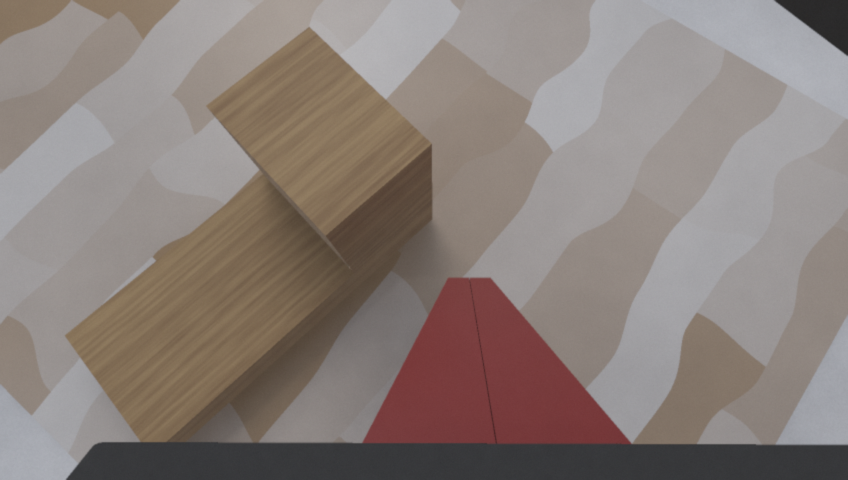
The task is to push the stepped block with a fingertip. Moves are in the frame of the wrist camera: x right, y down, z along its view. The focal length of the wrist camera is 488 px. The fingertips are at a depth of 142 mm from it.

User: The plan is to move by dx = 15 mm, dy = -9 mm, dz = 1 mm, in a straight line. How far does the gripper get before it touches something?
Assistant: All the way

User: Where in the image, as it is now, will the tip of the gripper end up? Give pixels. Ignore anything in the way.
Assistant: (518, 272)
